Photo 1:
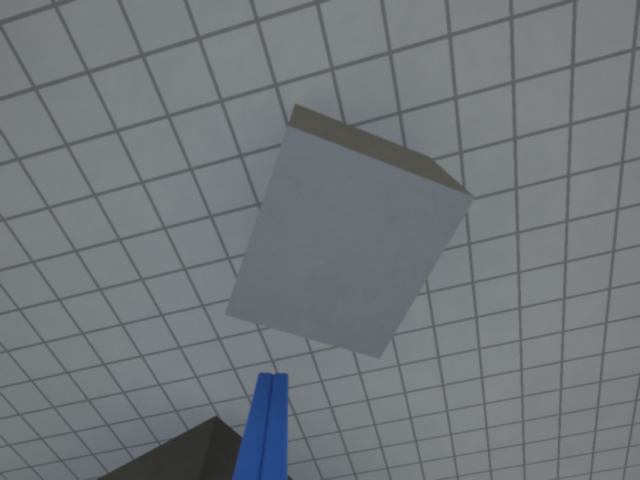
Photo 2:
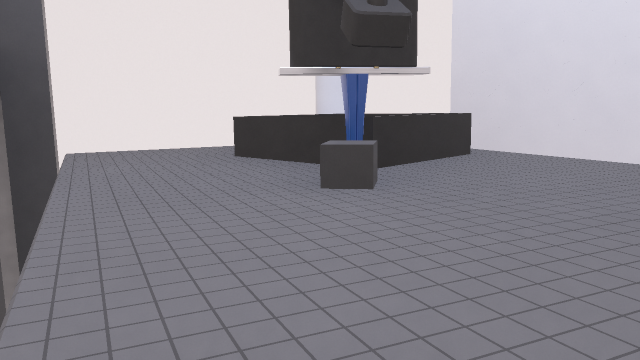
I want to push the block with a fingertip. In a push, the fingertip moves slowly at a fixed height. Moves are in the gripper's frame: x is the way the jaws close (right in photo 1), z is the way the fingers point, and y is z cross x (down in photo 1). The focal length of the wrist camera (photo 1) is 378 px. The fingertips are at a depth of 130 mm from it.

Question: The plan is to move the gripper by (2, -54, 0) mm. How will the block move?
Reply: It slides, and turns clockwise by about 20° (seen from above).

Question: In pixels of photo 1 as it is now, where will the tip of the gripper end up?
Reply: (277, 247)

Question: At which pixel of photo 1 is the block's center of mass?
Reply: (336, 228)
